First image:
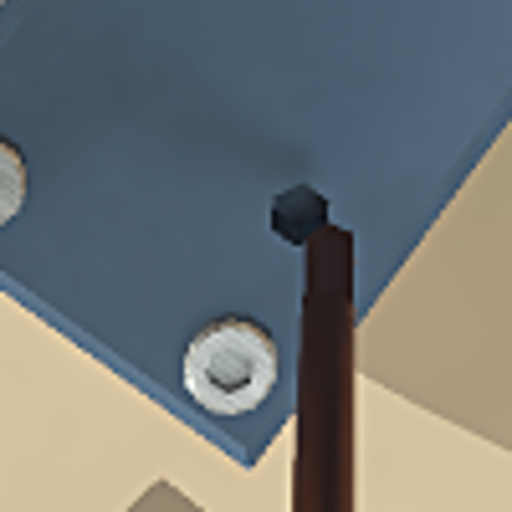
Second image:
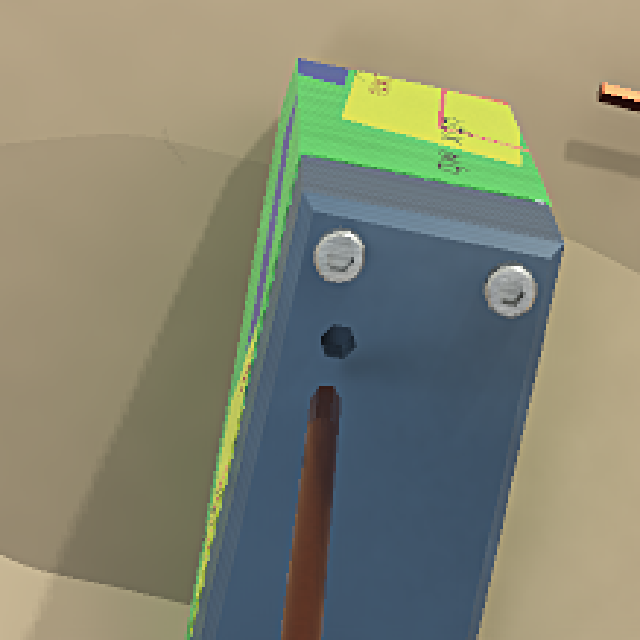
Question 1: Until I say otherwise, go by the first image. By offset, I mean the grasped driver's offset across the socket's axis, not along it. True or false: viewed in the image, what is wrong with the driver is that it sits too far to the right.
True

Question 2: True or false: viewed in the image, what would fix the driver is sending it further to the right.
False

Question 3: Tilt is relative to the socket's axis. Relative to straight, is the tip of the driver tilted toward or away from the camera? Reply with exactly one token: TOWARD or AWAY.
TOWARD

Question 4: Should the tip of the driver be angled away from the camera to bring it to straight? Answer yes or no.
yes

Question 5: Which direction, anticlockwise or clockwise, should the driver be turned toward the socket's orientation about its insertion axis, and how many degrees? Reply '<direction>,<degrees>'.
clockwise,11

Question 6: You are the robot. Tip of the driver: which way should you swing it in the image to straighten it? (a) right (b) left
a

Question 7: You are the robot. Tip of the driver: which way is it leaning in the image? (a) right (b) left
b

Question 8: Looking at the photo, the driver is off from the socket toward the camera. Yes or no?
Yes

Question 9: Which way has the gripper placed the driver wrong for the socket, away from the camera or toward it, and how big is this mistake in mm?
Toward the camera, 1 mm.

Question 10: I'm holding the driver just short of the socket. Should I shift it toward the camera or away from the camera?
I should shift it away from the camera.
